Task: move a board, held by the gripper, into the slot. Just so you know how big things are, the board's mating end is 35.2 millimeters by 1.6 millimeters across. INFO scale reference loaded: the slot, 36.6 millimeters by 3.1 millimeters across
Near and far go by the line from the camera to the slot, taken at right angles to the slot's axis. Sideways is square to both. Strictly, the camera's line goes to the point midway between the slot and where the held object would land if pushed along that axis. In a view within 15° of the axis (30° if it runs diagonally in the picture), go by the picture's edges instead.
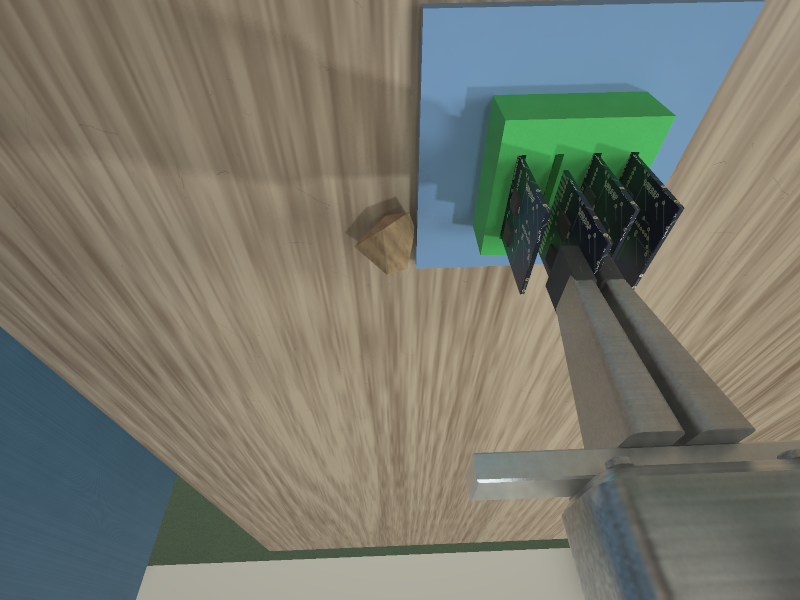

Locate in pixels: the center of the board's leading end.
[551, 213]
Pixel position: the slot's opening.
[546, 199]
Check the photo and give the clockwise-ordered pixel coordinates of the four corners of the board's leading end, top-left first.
[563, 169], [568, 169], [541, 250], [537, 250]
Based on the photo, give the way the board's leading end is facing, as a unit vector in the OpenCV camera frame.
[-0.04, -0.74, 0.67]
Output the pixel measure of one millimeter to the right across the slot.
2.9
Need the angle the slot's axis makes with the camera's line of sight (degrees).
39.5
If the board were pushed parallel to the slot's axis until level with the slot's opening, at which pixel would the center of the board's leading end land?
[545, 201]
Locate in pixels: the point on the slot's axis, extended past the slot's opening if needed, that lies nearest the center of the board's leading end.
[552, 211]
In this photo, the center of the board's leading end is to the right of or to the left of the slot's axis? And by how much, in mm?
0 mm
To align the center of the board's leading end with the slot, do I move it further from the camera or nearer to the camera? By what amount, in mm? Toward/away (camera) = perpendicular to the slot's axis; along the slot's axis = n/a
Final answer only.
1 mm nearer
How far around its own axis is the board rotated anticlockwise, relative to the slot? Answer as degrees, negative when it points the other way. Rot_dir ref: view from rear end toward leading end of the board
0.0
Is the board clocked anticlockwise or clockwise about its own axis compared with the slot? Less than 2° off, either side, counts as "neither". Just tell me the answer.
neither
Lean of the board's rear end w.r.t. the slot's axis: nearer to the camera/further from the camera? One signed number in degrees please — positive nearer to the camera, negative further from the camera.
0.0
